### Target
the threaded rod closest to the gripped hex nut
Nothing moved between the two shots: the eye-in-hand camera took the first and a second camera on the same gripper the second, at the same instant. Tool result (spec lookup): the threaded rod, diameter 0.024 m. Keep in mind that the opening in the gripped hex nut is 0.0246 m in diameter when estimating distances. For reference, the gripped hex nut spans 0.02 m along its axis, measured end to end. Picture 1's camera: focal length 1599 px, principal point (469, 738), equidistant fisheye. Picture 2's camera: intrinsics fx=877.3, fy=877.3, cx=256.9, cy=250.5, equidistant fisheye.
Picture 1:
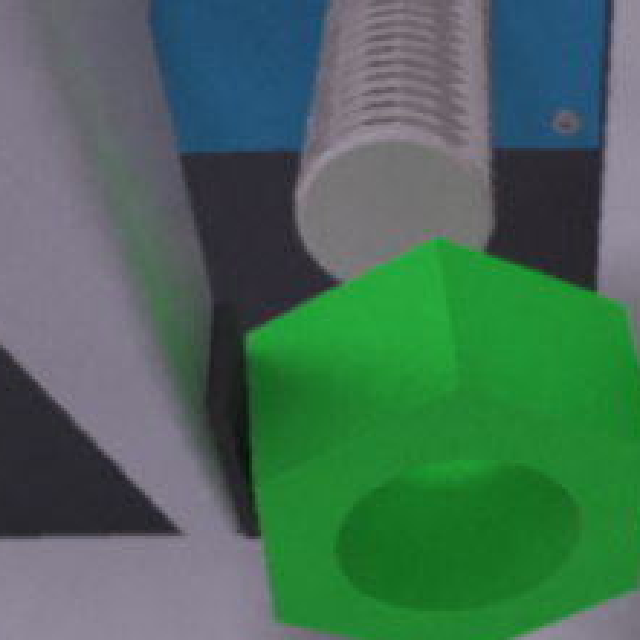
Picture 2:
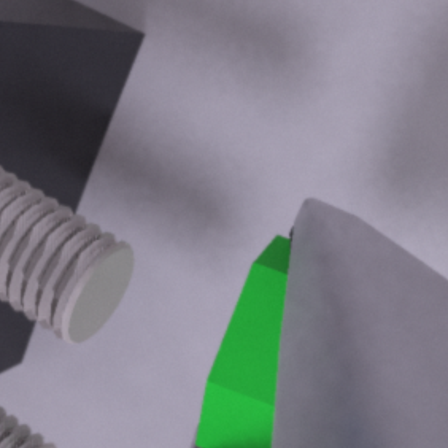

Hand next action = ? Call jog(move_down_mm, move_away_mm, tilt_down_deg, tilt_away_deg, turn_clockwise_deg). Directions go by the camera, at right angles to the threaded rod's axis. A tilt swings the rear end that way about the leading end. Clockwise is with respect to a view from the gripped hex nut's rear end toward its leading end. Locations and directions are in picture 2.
jog(6.7, -1.6, 10, -5, 0)
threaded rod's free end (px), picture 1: (393, 218)
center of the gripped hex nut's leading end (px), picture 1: (436, 389)
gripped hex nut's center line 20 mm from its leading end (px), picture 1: (458, 537)
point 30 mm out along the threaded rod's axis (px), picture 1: (383, 371)
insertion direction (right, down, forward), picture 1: [0.00, -0.77, 0.63]
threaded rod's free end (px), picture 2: (102, 296)
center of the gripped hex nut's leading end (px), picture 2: (236, 337)
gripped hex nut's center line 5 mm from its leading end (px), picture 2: (260, 346)
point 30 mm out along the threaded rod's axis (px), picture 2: (227, 373)
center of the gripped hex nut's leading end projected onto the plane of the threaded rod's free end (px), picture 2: (121, 269)
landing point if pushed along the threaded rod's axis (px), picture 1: (440, 249)
